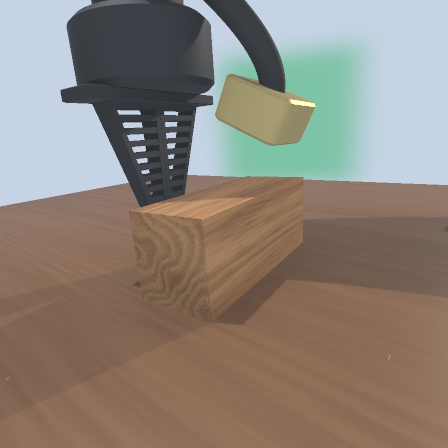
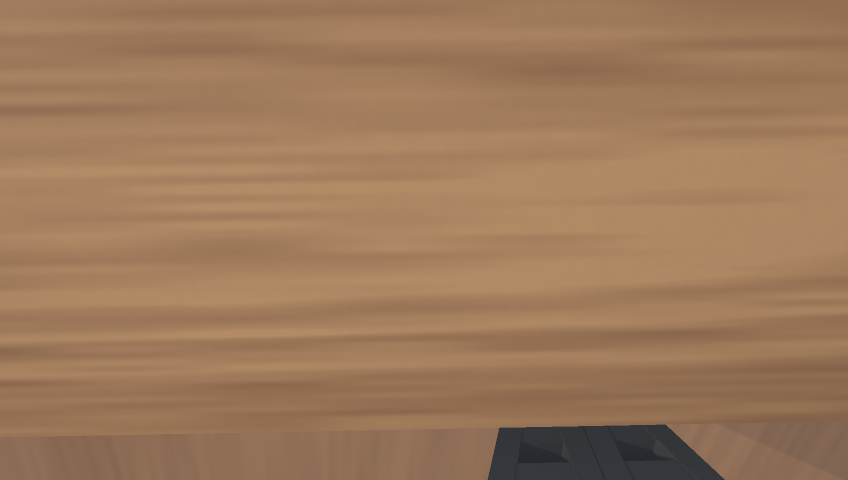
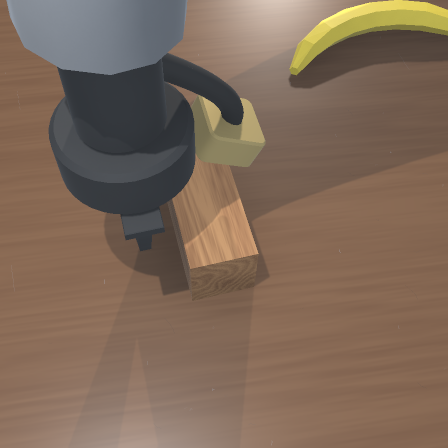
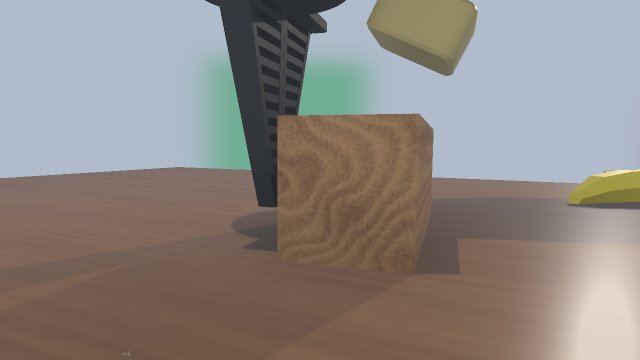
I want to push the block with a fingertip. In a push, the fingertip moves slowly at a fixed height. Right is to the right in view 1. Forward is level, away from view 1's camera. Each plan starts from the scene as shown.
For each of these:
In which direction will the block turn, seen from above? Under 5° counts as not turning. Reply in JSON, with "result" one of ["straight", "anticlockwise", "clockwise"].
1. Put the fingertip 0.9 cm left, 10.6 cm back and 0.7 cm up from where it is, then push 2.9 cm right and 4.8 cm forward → {"result": "straight"}
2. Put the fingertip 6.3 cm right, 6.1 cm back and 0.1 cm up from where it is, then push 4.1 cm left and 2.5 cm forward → {"result": "clockwise"}
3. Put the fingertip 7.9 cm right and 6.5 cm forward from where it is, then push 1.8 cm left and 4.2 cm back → {"result": "straight"}
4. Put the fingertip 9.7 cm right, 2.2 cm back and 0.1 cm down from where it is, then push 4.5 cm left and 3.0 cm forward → {"result": "anticlockwise"}
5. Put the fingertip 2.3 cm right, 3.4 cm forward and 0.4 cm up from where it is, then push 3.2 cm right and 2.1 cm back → {"result": "clockwise"}
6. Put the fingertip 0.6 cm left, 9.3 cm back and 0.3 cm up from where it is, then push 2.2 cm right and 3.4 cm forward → {"result": "straight"}
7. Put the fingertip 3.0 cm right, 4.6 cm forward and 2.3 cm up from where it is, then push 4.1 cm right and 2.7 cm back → {"result": "clockwise"}
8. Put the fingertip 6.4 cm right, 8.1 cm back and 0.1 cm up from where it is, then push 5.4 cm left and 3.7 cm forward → {"result": "clockwise"}
